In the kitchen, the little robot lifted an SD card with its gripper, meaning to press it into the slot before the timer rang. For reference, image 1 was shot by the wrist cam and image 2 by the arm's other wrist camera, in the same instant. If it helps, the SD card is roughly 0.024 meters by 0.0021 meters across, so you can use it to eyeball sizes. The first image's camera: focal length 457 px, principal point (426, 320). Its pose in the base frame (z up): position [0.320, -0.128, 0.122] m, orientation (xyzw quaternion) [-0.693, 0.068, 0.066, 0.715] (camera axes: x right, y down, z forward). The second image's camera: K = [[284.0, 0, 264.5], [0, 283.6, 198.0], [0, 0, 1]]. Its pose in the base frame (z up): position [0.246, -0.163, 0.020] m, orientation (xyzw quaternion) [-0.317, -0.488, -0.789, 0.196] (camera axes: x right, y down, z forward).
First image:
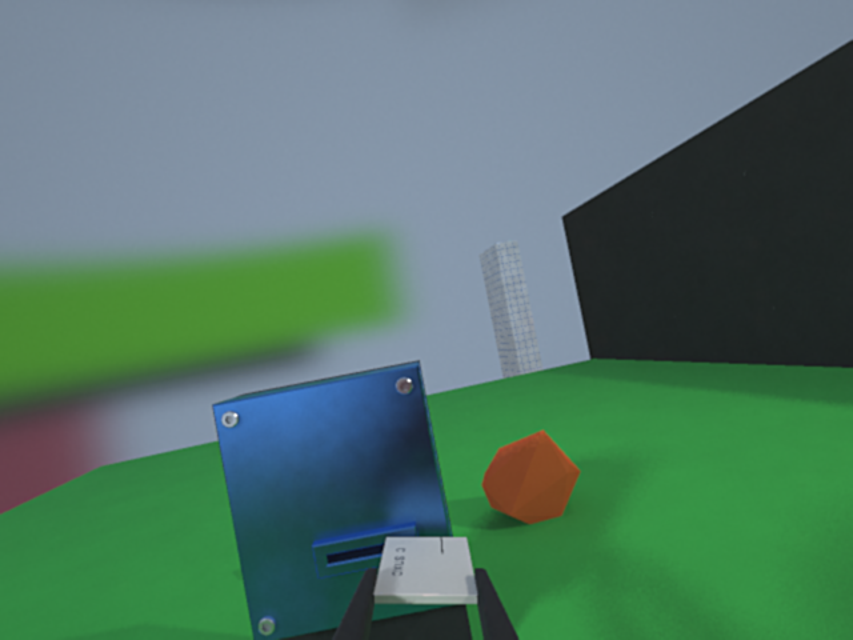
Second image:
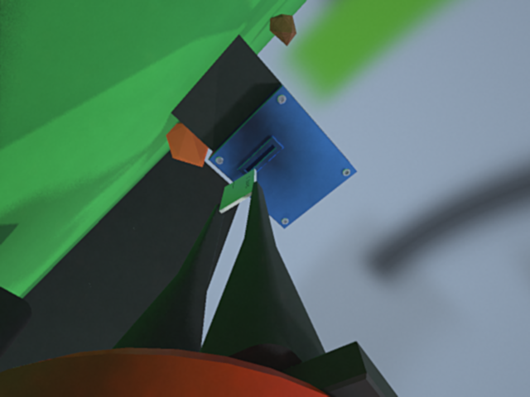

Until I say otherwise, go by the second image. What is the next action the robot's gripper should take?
Twist the SD card 11° counterclockwise, as seen from its rear end. Move the SD card 11 mm right and 15 mm to the near side. Then slide it straight in.

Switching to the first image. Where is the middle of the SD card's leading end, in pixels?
(426, 540)

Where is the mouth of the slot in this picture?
(366, 552)

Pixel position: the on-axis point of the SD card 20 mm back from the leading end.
(426, 573)

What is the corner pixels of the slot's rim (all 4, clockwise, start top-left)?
(325, 556), (405, 540), (407, 549), (327, 565)

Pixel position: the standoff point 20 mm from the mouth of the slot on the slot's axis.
(356, 589)

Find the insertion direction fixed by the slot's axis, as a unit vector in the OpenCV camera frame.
[0.00, 0.03, 1.00]

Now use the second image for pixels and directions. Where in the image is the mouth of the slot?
(259, 159)

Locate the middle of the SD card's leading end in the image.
(240, 179)

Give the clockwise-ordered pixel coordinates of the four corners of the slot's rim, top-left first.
(245, 170), (272, 144), (275, 147), (248, 172)

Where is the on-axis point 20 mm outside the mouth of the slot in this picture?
(259, 170)

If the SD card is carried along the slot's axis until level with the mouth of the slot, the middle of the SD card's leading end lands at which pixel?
(240, 178)

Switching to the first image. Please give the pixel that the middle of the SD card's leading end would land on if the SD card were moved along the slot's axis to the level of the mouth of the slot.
(426, 538)
